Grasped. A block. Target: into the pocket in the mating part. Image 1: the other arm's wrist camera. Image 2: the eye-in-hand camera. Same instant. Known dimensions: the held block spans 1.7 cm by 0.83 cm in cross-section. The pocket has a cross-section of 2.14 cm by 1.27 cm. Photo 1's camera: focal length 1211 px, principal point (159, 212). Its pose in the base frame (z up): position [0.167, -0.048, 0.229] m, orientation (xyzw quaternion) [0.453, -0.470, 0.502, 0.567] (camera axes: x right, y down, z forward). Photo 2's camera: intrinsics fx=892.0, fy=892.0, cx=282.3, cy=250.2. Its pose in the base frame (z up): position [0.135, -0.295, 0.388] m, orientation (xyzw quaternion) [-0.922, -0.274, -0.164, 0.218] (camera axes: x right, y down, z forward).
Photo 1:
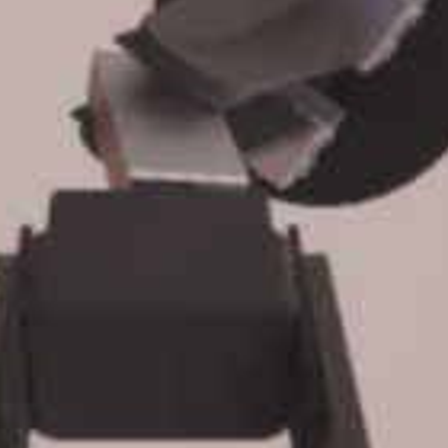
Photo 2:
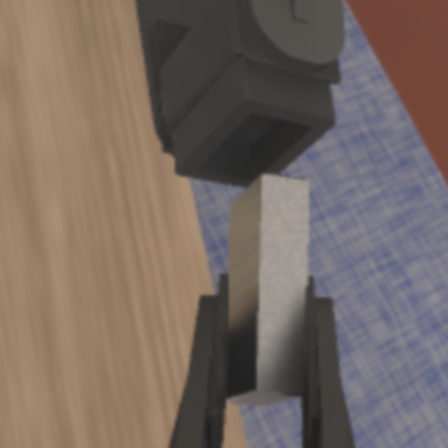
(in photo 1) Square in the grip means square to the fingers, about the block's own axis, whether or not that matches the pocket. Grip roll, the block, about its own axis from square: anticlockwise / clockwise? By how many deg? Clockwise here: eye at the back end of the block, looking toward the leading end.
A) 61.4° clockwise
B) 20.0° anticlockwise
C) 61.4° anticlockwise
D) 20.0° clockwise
D

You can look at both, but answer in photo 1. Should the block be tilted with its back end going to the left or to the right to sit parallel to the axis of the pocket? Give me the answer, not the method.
right

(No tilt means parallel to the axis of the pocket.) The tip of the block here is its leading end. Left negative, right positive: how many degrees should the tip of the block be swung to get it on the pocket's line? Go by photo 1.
-10.1°

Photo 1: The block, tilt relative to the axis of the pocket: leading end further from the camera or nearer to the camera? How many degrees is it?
2.1° nearer

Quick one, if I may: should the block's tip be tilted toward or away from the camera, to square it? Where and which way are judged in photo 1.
Away

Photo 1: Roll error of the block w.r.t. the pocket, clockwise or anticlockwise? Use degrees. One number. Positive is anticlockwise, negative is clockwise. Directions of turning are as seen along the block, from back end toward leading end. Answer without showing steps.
10.6

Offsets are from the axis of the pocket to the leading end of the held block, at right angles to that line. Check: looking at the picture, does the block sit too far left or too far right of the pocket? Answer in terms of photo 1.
Too far right

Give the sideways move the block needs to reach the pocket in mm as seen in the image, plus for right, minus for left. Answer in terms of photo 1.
-3.3 mm

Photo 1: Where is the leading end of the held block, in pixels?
(184, 201)

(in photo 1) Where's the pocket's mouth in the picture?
(159, 248)

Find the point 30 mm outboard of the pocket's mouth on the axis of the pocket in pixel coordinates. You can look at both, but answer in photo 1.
(159, 122)

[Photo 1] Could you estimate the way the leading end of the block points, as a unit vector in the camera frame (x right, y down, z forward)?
[0.18, 0.57, -0.81]

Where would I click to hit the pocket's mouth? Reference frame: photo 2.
(253, 149)

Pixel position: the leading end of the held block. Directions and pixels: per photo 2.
(268, 190)

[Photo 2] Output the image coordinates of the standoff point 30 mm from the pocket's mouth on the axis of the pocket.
(270, 303)

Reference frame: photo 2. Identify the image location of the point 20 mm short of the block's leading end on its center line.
(265, 301)

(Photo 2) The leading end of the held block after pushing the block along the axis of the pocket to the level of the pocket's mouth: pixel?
(262, 140)

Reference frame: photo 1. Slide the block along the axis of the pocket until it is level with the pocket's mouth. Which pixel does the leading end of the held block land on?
(185, 248)

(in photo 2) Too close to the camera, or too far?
Too close.

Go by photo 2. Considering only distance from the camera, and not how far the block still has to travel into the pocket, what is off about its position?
It is too close to the camera
